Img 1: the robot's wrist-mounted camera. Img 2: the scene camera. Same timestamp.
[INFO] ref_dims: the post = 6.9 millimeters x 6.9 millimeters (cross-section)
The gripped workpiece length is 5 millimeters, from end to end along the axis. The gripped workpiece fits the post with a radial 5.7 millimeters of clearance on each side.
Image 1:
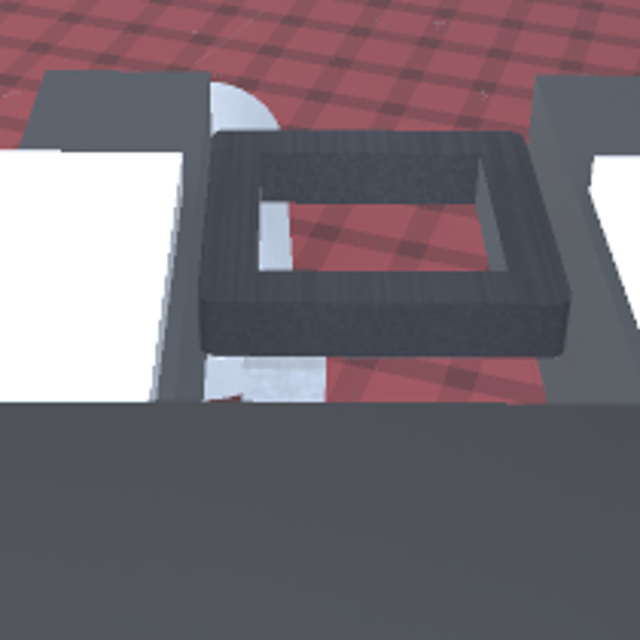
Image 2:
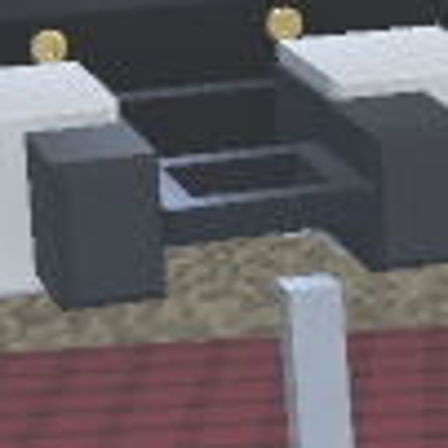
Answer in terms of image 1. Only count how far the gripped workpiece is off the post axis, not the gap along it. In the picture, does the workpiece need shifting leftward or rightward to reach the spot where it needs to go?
It needs shifting leftward.
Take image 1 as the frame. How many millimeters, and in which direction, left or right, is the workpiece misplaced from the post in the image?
7.0 mm, right
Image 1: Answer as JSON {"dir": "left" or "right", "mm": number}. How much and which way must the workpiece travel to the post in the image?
{"dir": "left", "mm": 7.0}
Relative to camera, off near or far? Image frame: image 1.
Near
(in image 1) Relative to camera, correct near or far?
Far
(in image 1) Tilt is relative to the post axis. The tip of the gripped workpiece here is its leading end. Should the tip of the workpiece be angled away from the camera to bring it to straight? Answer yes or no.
yes
